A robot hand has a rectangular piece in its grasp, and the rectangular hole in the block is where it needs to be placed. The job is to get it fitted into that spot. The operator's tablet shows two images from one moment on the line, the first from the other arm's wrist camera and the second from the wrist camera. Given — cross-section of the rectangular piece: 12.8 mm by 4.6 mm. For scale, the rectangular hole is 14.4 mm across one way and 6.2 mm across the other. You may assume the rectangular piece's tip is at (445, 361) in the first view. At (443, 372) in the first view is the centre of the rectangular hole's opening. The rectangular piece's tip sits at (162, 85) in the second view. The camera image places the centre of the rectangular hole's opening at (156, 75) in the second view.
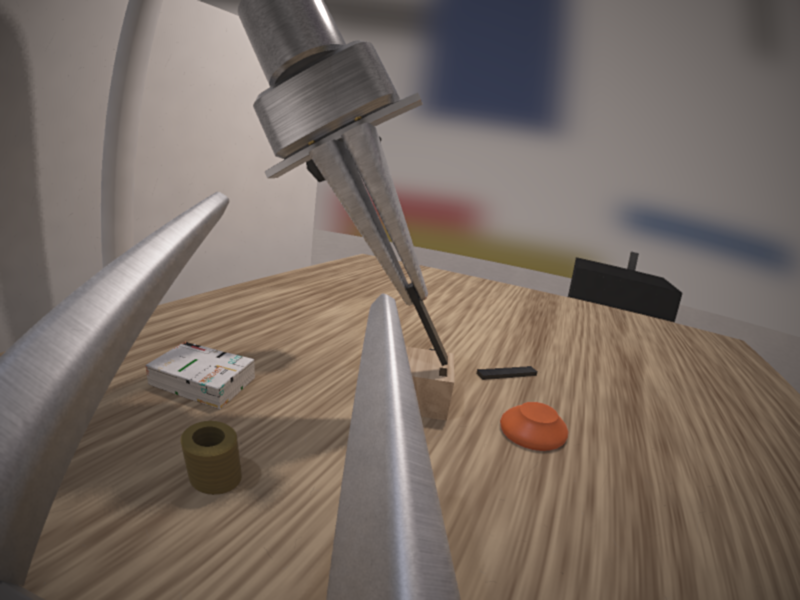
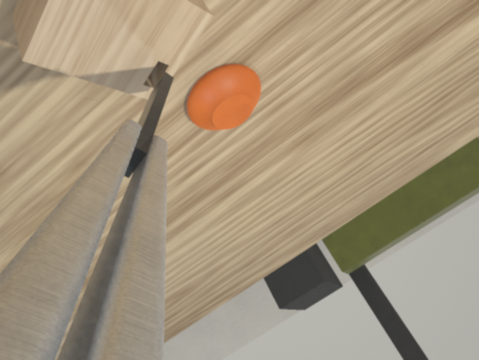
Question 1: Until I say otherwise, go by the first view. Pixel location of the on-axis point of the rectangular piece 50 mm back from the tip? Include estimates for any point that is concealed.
(417, 301)
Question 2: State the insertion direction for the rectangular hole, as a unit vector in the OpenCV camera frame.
[-0.12, 0.95, 0.28]
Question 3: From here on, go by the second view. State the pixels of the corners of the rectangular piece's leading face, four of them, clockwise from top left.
(165, 71), (174, 77), (159, 98), (151, 92)
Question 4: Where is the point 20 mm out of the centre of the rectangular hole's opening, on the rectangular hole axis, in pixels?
(169, 102)
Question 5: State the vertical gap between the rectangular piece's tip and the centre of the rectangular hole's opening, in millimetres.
8 mm
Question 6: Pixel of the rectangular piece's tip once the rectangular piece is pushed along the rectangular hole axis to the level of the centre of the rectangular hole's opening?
(156, 73)
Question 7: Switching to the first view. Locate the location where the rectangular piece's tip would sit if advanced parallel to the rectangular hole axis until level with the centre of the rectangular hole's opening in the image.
(443, 371)
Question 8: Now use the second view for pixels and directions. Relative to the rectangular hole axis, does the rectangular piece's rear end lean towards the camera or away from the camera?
towards
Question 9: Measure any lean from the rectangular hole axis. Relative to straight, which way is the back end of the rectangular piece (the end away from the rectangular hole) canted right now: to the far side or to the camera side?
Camera side
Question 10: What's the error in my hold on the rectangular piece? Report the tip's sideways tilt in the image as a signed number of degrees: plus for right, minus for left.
19.4°
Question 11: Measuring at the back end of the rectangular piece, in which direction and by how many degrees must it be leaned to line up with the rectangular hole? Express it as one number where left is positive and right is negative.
-19.4°
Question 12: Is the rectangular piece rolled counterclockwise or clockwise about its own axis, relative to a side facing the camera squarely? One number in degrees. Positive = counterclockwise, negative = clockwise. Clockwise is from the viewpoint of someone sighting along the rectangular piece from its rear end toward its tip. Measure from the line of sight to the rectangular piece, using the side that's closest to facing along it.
-11.2
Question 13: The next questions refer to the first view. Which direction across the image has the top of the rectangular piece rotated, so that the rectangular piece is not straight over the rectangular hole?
Left
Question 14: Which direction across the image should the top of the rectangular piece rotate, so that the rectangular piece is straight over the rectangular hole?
Right
